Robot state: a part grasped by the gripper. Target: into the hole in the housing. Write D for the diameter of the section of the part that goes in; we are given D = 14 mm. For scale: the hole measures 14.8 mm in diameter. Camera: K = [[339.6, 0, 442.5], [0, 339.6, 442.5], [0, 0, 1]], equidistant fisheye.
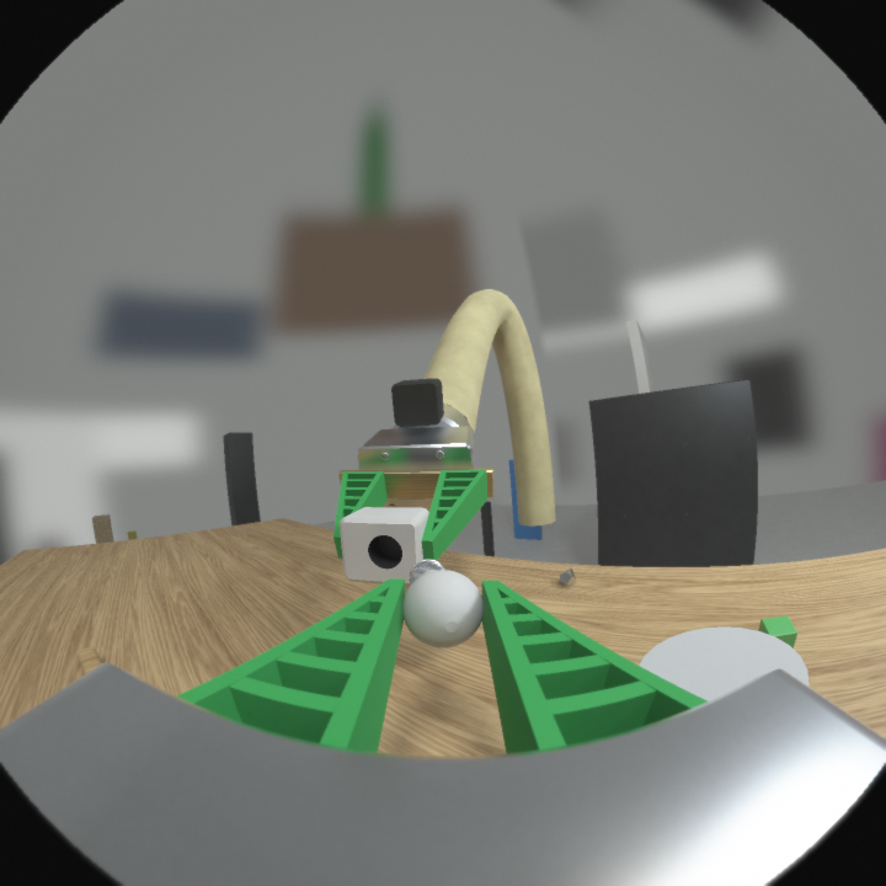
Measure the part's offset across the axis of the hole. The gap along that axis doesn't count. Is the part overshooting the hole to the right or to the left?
right
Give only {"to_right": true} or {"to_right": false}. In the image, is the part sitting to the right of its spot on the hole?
{"to_right": true}
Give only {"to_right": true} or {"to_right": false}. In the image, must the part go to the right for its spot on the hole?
{"to_right": false}
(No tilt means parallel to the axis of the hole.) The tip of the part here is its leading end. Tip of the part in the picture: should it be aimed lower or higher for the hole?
higher
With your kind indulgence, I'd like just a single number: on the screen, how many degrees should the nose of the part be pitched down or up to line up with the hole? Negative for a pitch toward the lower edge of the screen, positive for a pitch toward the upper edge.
+2°
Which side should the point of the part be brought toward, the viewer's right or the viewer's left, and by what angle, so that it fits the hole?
The viewer's right, 18°
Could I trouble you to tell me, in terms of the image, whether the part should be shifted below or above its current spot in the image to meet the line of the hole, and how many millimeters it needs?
Above, 3.7 mm
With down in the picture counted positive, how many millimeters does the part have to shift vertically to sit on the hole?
-3.7 mm
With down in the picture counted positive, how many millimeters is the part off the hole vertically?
3.7 mm
